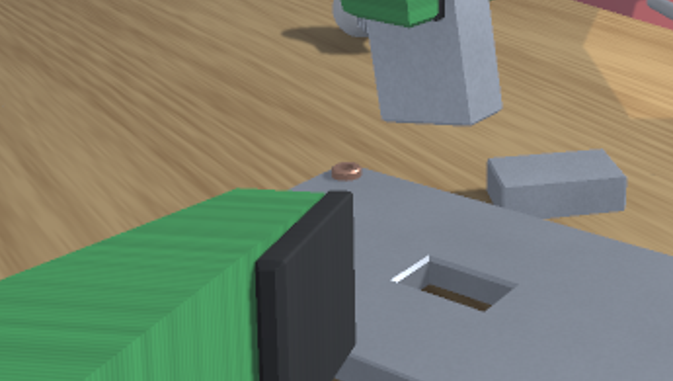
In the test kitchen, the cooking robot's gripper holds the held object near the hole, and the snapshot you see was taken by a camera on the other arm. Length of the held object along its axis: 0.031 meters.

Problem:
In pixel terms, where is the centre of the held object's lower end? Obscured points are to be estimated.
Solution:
(442, 117)
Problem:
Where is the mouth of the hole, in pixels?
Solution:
(455, 282)
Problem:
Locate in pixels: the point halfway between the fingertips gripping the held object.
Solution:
(429, 7)
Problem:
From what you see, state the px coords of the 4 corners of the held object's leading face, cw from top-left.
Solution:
(387, 122), (416, 109), (498, 112), (470, 126)
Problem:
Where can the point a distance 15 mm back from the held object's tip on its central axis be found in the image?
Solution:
(429, 26)
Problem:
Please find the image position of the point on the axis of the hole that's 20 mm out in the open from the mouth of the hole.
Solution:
(455, 178)
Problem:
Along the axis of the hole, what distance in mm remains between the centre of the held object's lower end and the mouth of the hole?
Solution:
34 mm
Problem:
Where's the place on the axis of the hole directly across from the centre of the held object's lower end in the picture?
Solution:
(455, 103)
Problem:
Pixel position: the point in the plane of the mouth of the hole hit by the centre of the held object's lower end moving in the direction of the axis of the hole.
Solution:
(442, 301)
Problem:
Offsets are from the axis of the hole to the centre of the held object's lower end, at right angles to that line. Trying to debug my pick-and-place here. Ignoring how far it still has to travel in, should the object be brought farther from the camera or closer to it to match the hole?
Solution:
Farther
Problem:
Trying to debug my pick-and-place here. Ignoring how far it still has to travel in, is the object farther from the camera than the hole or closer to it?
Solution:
Closer
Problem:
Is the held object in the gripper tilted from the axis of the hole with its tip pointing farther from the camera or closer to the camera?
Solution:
closer
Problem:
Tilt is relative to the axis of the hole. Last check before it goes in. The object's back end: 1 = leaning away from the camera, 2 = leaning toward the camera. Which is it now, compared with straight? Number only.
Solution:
1
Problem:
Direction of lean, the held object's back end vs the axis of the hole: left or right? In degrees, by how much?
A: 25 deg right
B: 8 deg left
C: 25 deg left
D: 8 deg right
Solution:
B
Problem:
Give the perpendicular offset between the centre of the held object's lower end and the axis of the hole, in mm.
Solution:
7 mm
